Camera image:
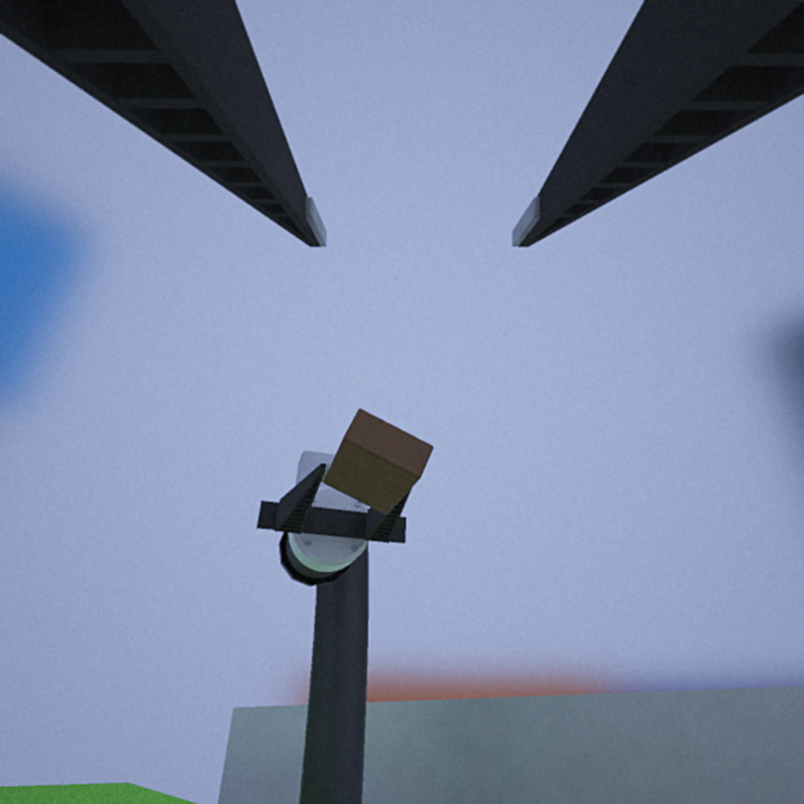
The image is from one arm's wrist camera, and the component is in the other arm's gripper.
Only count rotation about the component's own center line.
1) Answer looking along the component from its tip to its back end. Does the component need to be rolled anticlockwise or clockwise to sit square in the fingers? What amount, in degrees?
anticlockwise, 21°
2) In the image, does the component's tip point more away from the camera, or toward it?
toward
